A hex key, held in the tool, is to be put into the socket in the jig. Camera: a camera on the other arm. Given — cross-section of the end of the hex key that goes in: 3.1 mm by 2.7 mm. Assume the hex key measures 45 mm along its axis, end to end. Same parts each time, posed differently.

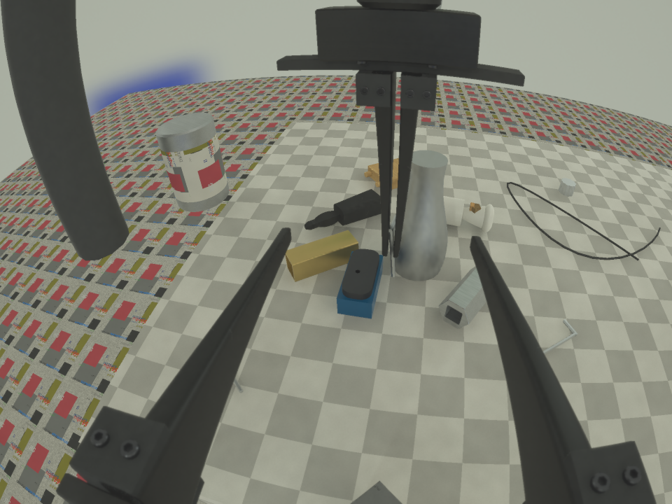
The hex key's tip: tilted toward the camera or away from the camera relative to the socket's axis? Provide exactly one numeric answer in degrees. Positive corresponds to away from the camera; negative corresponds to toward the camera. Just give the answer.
1
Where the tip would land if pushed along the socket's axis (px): [393, 278]
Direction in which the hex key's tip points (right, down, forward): [0.14, 0.74, 0.65]

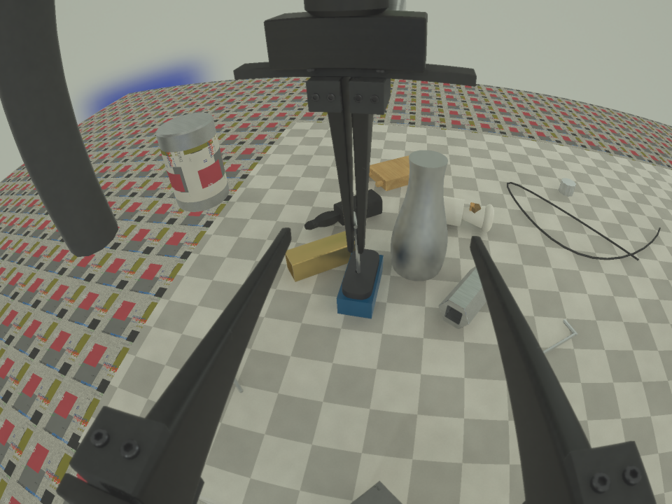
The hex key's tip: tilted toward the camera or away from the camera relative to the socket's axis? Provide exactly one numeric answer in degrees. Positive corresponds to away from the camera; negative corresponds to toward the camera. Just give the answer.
0
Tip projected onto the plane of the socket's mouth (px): [358, 272]
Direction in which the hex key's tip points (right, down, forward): [0.09, 0.76, 0.65]

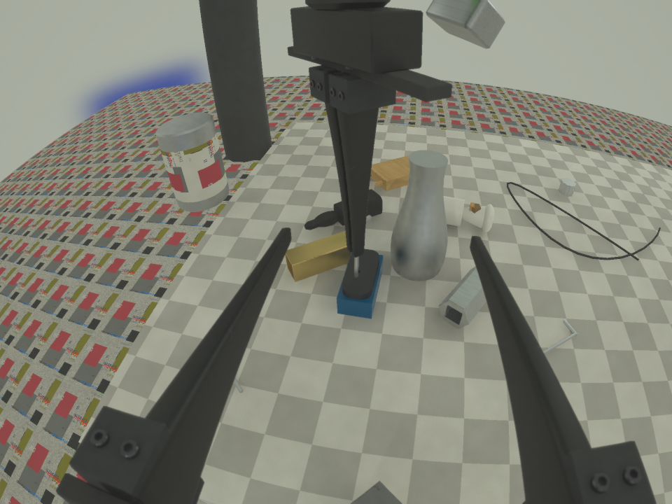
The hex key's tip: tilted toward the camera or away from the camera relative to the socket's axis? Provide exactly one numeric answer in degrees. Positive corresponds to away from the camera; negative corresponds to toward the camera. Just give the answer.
-3
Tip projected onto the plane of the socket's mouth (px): [356, 279]
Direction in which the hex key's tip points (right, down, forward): [0.02, 0.79, 0.61]

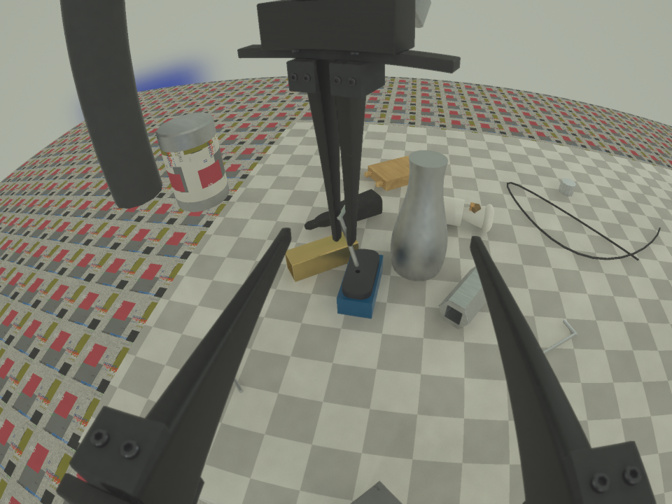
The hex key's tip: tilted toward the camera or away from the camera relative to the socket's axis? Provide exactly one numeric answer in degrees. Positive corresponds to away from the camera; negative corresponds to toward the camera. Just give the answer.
-4
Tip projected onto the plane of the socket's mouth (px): [357, 274]
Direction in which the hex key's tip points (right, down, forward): [0.29, 0.76, 0.58]

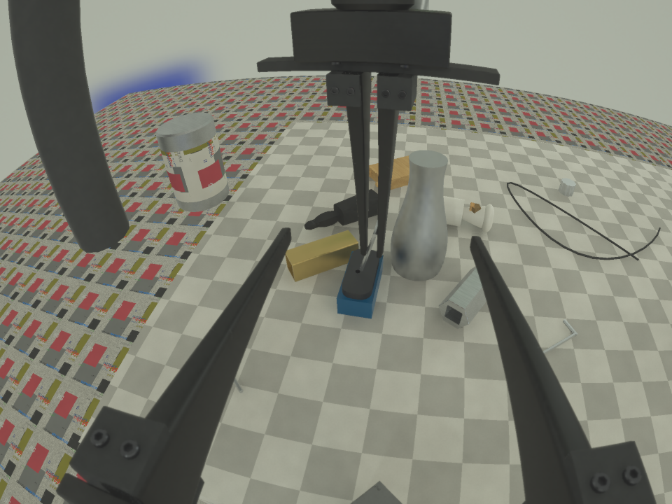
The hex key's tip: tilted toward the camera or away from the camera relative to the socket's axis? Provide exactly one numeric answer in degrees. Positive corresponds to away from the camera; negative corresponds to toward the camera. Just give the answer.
13
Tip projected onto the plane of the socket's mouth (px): [361, 272]
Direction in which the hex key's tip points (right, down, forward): [-0.16, 0.58, 0.80]

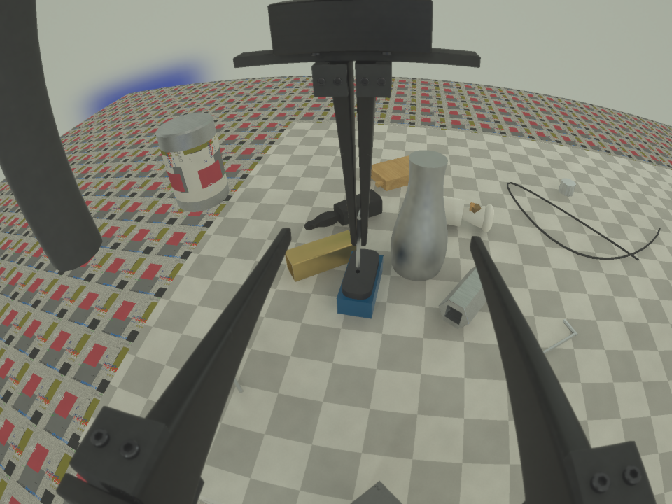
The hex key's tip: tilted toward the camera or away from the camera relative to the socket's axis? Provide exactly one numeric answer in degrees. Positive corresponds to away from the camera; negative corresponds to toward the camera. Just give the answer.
-3
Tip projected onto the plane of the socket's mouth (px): [358, 274]
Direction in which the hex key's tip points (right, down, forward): [0.01, 0.78, 0.62]

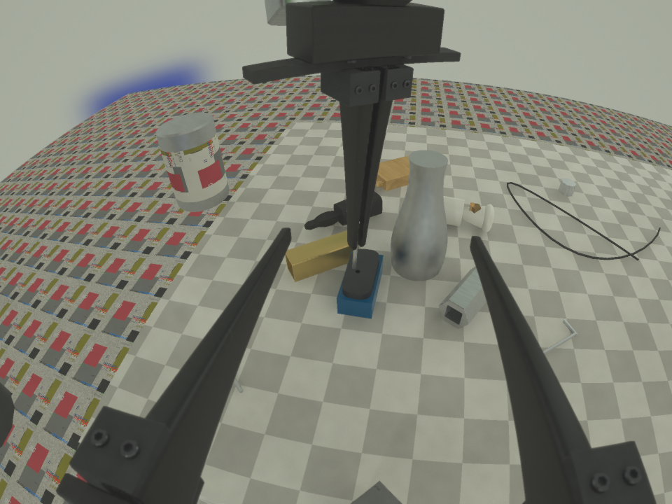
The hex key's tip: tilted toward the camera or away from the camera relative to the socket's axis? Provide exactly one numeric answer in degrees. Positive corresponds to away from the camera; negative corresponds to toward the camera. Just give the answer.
1
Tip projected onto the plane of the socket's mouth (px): [354, 273]
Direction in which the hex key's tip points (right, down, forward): [-0.01, 0.74, 0.68]

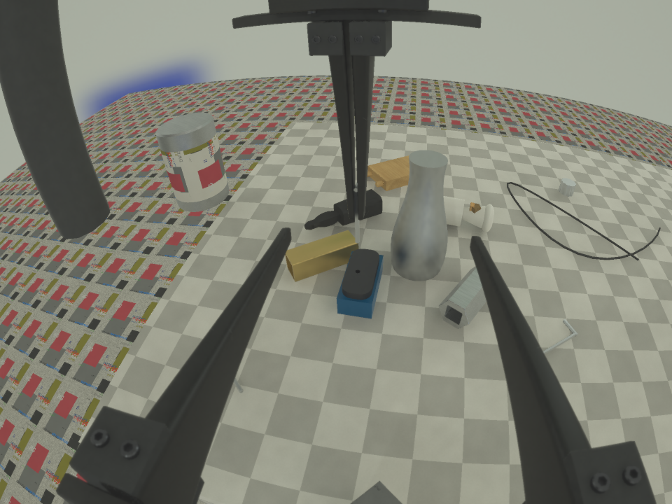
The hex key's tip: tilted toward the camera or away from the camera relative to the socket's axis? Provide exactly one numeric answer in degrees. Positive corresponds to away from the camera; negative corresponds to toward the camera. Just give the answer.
0
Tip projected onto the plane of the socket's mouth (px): [357, 271]
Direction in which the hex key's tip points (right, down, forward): [0.05, 0.75, 0.66]
